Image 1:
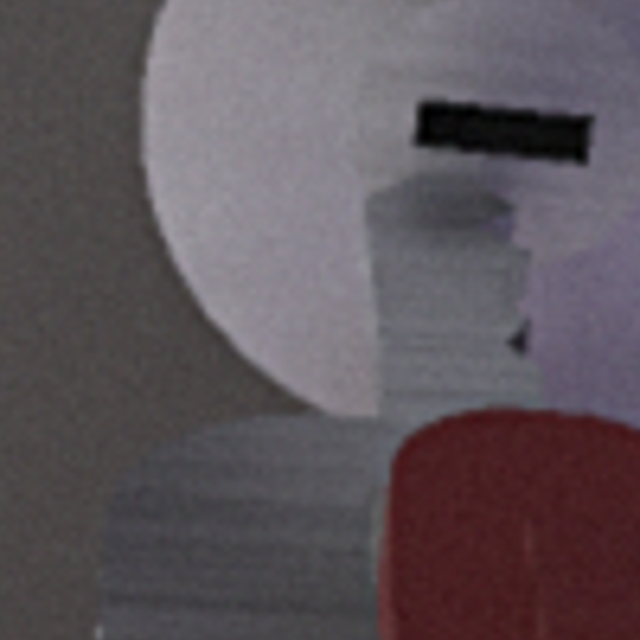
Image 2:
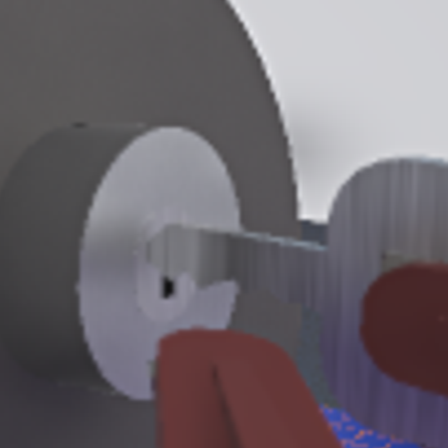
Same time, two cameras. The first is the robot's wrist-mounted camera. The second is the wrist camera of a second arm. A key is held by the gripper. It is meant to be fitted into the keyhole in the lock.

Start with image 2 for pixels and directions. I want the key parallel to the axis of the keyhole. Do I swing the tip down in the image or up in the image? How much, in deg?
3.7° down
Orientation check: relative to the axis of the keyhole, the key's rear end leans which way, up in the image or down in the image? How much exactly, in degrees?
3.7° down
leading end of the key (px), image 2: [152, 248]
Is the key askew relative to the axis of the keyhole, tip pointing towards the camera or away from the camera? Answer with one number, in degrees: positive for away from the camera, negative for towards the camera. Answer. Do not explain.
0.2
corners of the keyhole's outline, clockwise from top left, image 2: [160, 233], [173, 230], [174, 295], [162, 299]
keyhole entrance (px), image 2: [167, 264]
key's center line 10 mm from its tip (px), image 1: [458, 302]
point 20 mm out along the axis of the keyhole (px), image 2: [325, 284]
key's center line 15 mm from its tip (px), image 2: [269, 271]
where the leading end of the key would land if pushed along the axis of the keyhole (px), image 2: [150, 248]
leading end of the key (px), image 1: [440, 193]
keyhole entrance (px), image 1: [503, 131]
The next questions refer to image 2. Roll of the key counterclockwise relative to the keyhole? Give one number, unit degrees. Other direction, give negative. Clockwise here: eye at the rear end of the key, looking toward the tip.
1.6
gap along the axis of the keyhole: 0.2 mm
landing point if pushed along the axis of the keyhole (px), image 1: [440, 191]
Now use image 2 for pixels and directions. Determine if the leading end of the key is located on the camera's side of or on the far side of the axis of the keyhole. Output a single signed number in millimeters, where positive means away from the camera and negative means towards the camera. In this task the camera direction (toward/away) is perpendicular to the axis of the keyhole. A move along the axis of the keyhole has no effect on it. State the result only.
-3.6
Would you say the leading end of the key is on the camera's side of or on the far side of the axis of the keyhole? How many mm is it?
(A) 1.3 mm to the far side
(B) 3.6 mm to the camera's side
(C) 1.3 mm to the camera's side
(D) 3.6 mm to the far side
B
